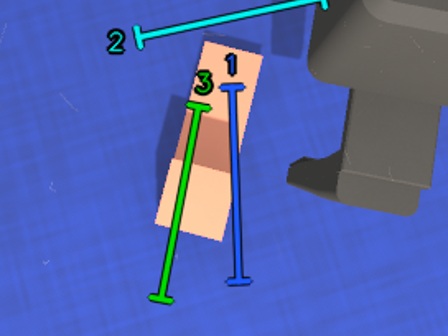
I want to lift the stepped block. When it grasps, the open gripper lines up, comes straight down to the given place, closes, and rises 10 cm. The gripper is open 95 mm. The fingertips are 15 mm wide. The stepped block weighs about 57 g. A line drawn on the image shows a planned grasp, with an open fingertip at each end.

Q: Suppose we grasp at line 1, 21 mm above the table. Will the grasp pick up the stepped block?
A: No
